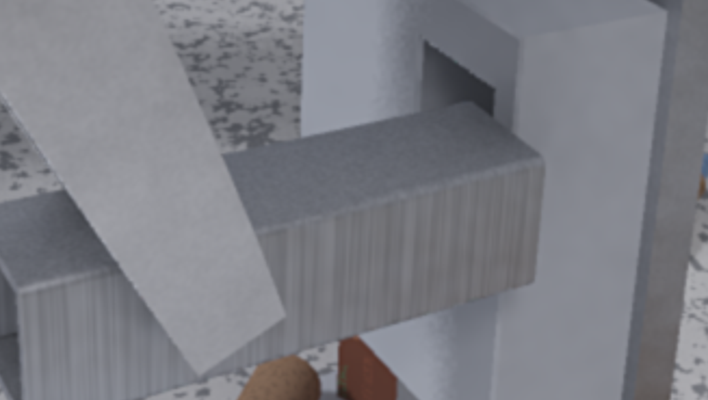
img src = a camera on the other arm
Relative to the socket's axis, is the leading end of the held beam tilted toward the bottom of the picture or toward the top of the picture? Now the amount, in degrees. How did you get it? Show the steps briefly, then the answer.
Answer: Leading end at x=499, y=191
50 mm back along its center line: x=158, y=278
If it were straight, that would be at x=157, y=273
The difference has a component of 4.4 px toward the bottom of the picture
At about 8.22 px/mm, that's 4.4 / 8.22 = 0.5 mm
Its back end leans asin(0.5 / 50) = 1° that way, so its leading end points toward the top of the picture
Answer: 1 deg up
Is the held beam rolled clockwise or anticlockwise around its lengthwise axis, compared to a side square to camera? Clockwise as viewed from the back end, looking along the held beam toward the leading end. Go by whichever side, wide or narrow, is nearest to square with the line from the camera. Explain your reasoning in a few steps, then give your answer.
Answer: Across its leading end, its midline runs from x=494, y=252 to x=505, y=127
Square to the camera, that would run from x=517, y=261 to x=482, y=121
So it's rolled about 35° clockwise
Answer: clockwise
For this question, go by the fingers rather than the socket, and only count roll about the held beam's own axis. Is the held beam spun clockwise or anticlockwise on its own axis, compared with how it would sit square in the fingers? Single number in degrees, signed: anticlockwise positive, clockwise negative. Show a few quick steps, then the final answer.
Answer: Across its leading end, its midline runs from x=494, y=252 to x=505, y=127
Square in the fingers, that would run from x=494, y=252 to x=505, y=127
So it's rolled about 0°
Answer: 0
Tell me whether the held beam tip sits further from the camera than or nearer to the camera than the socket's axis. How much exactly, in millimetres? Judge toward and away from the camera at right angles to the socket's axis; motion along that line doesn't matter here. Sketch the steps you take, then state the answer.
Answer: Leading end at x=499, y=191, socket at x=450, y=127
Gap along the axis ≈ 2.5 mm
Pushed straight in, it lands at x=514, y=187
Its miss has a component of 49.7 px nearer to the camera
Scale that way ≈ 3.48 px/mm
Offset = 49.7 / 3.48 = 14.3 mm
Answer: 14.3 mm nearer
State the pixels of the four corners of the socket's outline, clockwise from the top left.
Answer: x=419, y=40, x=492, y=91, x=482, y=218, x=412, y=160
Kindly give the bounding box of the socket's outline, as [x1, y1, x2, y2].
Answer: [412, 40, 492, 218]
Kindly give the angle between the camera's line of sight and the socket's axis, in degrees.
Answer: 61
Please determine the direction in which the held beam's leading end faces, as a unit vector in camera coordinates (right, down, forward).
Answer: [0.84, -0.16, 0.52]
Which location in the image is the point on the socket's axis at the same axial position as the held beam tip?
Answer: x=435, y=130
